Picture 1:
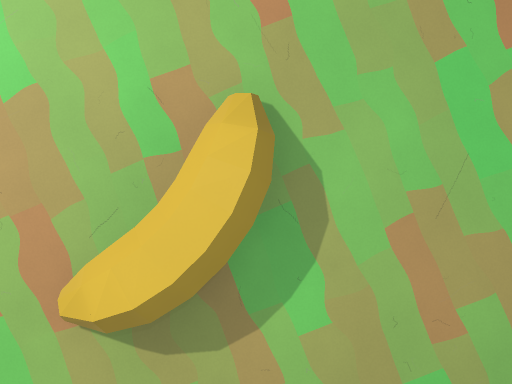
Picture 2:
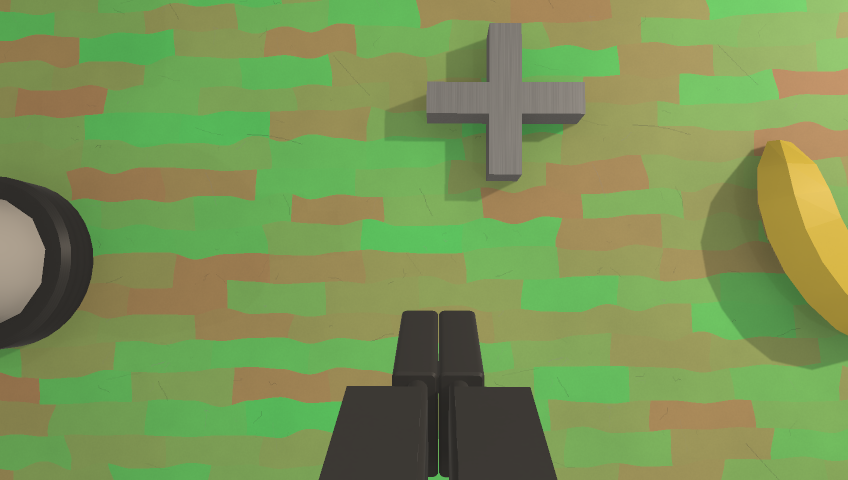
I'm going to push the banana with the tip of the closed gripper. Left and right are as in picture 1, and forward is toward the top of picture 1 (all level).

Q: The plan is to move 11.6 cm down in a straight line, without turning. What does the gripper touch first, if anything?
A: Nothing
